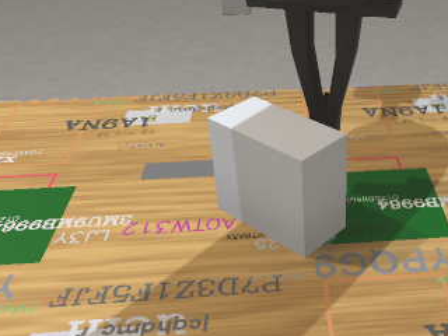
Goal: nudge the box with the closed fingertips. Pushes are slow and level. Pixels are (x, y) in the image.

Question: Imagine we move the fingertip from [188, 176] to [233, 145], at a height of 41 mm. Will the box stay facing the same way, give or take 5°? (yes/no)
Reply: no
